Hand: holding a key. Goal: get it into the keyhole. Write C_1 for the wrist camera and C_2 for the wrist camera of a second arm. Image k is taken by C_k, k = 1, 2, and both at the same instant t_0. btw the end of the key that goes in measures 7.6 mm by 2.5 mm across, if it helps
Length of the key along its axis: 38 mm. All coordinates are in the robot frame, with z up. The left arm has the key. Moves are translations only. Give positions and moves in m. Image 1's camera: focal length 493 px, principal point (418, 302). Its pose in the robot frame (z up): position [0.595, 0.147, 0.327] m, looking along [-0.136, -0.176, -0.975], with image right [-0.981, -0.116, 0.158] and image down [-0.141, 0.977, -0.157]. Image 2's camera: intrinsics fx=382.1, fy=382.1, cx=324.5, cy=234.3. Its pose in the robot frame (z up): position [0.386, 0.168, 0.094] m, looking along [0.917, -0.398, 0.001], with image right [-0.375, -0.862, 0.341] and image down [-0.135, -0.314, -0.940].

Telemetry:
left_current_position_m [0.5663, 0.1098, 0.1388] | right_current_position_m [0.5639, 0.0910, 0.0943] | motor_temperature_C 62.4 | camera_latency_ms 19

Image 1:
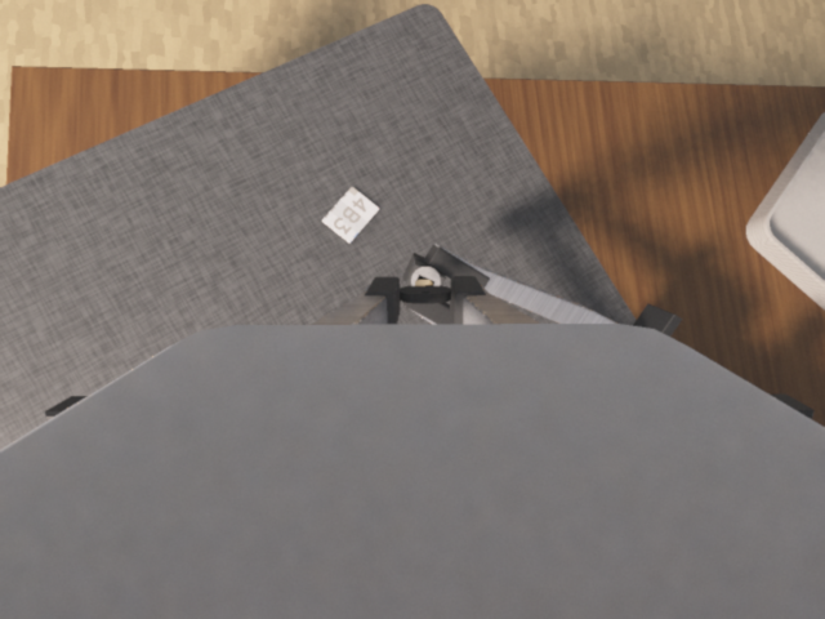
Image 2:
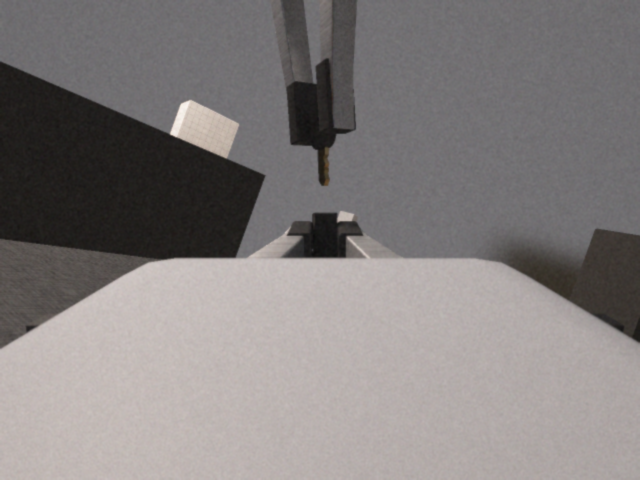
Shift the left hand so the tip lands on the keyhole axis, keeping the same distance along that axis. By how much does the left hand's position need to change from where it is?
[-0.0012, 0.0011, -0.0003]
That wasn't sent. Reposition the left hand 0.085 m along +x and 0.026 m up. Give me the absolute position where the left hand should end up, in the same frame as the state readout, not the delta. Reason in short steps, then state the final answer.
Now at [0.5663, 0.1098, 0.1388]
Move by [0.0850, 0.0000, 0.0260]
x: 0.5663 + 0.0850 = 0.6513
y: 0.1098 + 0.0000 = 0.1098
z: 0.1388 + 0.0260 = 0.1648
Final answer: [0.6513, 0.1098, 0.1648]
